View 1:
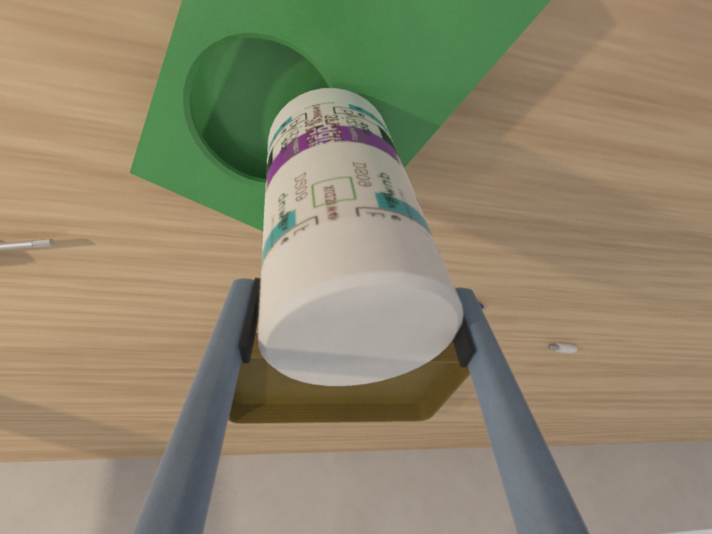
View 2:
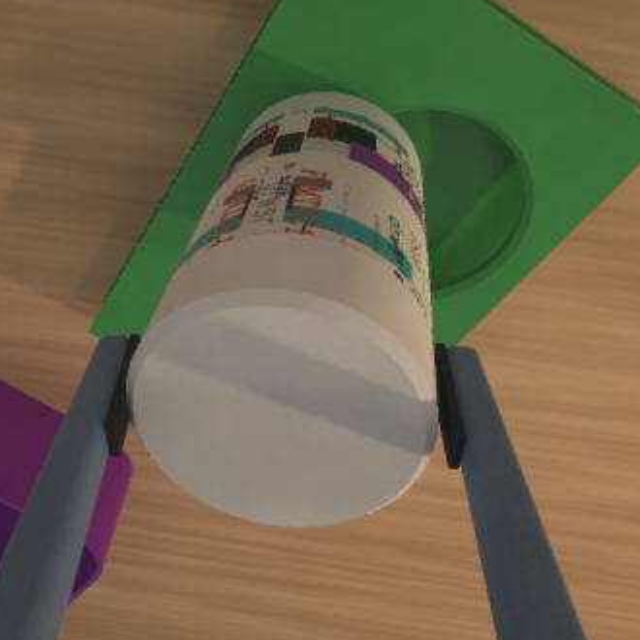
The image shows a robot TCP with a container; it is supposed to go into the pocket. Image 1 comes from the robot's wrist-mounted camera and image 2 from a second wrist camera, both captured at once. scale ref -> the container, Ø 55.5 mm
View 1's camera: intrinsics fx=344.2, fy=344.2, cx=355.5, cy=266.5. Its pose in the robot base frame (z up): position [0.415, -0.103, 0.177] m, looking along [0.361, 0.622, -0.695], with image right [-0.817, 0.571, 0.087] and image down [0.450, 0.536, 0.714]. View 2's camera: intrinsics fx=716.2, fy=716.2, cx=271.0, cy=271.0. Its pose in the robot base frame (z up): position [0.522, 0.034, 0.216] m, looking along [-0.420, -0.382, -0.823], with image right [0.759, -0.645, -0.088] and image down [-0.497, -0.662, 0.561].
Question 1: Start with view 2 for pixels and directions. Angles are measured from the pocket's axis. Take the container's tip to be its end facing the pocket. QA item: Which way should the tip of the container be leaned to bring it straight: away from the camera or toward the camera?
The tip should be leaned 3° toward the camera.

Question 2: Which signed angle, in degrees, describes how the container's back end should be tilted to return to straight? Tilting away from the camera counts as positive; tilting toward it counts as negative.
+3°

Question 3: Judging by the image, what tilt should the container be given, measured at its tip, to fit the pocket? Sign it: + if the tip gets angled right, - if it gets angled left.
-3°

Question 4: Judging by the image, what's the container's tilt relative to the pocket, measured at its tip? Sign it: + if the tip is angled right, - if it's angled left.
3°

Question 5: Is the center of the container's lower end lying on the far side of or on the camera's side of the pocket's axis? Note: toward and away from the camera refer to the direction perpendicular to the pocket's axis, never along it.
camera's side

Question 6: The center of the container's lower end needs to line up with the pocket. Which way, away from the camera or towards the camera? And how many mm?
away, 13.2 mm

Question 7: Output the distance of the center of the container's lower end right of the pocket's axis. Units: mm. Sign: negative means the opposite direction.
-26.8

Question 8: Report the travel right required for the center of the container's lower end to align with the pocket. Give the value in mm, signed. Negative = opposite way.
26.8

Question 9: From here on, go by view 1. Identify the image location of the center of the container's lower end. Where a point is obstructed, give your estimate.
(329, 149)

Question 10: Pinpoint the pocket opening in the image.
(265, 123)

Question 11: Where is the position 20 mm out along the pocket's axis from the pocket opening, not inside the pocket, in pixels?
(261, 144)

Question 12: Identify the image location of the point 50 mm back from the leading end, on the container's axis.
(341, 218)

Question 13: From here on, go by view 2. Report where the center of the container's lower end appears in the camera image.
(325, 181)

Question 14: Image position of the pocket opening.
(418, 211)

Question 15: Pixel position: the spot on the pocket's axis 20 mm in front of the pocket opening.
(423, 246)

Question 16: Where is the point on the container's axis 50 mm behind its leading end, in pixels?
(307, 270)

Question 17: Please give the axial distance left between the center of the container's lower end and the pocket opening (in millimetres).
2.0 mm

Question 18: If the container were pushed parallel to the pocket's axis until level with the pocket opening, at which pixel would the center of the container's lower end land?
(325, 178)

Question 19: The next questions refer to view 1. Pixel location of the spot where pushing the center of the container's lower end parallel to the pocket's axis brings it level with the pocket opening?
(329, 147)
